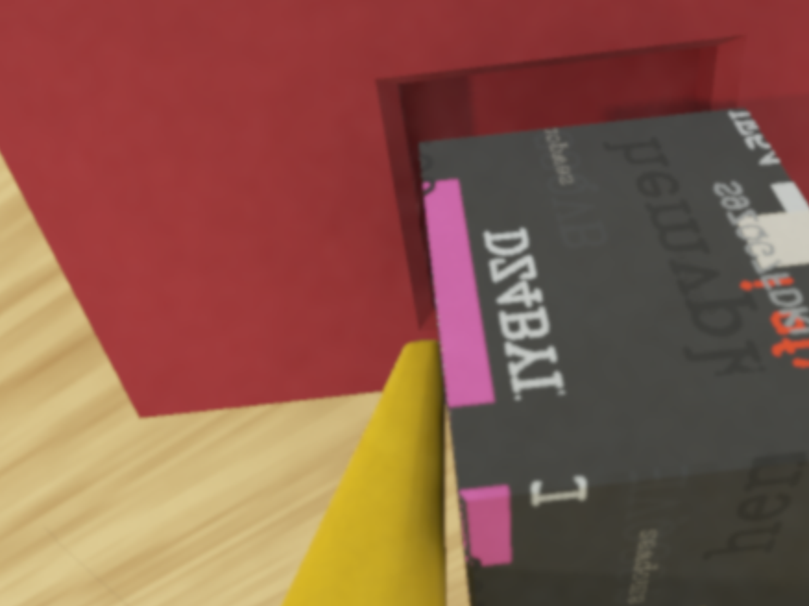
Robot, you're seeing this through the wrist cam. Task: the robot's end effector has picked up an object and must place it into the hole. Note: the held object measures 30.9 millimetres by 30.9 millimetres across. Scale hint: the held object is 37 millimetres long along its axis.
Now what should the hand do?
Tilt the object's rear end 3° toward the viewer, pivoting on its leading end. Then slide it straight in.
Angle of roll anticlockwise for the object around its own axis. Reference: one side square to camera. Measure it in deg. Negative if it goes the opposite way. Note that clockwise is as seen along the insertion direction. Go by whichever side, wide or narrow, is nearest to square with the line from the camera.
-14
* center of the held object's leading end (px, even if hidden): x=575, y=240
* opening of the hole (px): x=562, y=201
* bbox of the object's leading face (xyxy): [423, 109, 738, 347]
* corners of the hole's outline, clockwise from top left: x=397, y=93, x=724, y=54, x=696, y=289, x=433, y=319
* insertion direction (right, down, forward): [-0.05, -0.62, 0.79]
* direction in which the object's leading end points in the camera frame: [-0.09, -0.65, 0.76]
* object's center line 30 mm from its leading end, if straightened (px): x=644, y=492
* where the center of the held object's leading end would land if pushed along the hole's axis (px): x=564, y=201
